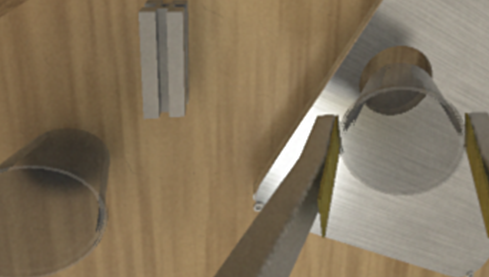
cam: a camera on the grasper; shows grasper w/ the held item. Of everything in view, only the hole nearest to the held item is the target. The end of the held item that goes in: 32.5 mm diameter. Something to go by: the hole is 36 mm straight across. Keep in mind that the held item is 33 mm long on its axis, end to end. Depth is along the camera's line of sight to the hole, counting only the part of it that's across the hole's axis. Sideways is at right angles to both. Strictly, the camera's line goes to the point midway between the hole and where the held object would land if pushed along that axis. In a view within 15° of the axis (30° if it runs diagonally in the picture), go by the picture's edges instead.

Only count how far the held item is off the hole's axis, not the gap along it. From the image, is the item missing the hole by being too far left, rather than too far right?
Yes
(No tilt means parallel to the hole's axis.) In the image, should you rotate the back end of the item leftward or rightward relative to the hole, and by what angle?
Rightward, 16°
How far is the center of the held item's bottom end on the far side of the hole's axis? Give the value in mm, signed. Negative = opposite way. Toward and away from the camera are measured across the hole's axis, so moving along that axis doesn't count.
2
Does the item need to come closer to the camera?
Yes.
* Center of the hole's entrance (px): (396, 81)
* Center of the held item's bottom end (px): (400, 95)
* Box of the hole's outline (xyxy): [359, 45, 432, 115]
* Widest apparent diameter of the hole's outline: 77 px
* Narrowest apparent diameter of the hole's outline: 65 px
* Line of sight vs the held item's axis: 32°
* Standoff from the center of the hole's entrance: 7 mm
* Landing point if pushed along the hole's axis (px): (395, 87)
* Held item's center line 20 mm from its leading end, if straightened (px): (416, 120)
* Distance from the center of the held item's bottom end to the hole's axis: 3 mm
